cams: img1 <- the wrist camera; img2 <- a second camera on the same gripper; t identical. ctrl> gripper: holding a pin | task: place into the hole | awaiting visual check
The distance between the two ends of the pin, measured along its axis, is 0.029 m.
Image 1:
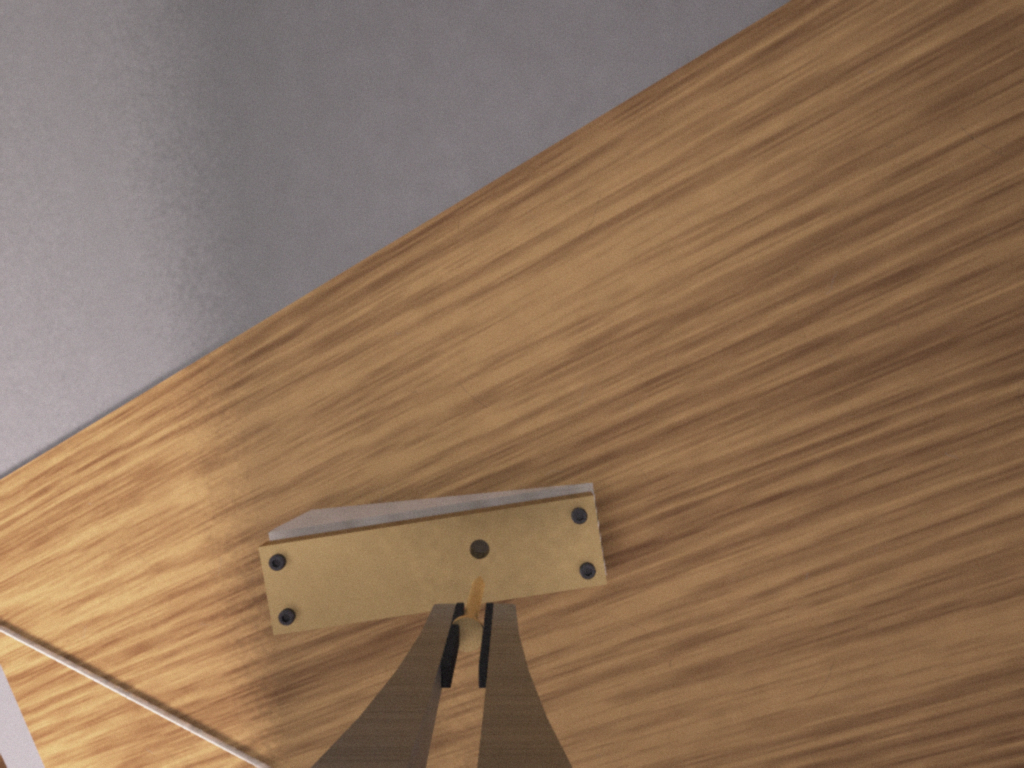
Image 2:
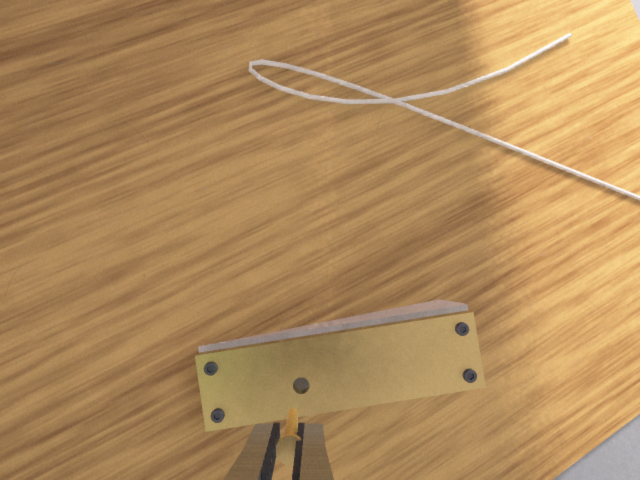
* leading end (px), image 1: x=480, y=576
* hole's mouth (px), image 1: x=479, y=549
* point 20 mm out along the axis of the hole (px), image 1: x=474, y=576
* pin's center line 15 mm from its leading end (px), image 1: x=474, y=603
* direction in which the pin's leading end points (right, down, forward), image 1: [0.04, -0.03, 1.00]
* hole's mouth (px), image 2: x=301, y=385
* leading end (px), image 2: x=293, y=407
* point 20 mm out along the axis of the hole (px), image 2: x=298, y=405
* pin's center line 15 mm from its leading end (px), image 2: x=291, y=426
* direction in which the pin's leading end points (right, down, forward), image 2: [-0.04, 0.03, 1.00]
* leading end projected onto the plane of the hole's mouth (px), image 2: x=296, y=386
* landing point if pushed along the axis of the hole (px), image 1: x=484, y=548
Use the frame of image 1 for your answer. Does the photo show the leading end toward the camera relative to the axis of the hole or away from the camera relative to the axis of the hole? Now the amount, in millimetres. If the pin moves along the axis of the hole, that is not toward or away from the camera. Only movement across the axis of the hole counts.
1 mm toward
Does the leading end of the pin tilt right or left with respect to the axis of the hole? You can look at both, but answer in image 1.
right
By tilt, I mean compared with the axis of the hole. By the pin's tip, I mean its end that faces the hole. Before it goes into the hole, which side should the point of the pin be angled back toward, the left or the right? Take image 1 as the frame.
It should be angled back toward the left.
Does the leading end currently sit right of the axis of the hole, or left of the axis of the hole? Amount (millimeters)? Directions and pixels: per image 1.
2 mm right
